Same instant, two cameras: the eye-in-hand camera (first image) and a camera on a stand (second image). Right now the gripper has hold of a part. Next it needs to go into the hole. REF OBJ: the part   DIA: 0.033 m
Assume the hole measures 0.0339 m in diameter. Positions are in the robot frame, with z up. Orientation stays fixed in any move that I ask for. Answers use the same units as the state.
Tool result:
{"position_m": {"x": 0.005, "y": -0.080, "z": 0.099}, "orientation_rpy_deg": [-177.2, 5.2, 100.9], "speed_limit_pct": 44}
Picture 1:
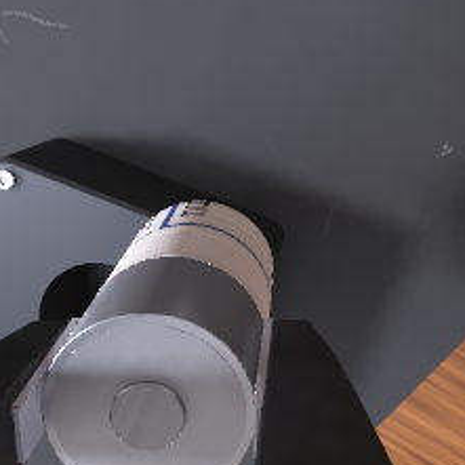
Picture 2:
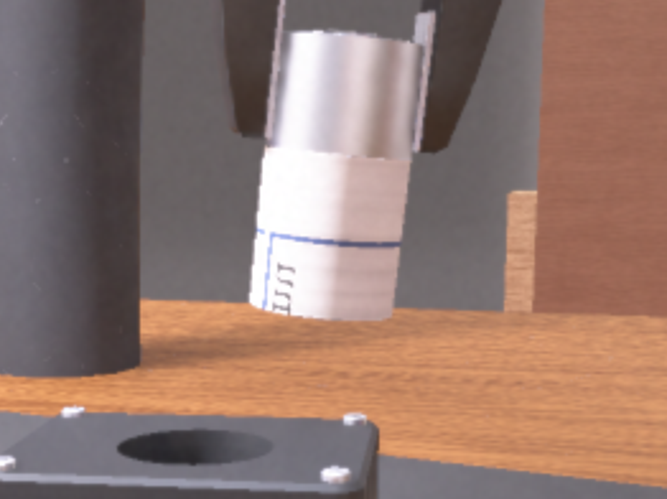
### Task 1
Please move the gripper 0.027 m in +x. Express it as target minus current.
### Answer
{"x": 0.027, "y": 0.000, "z": 0.000}
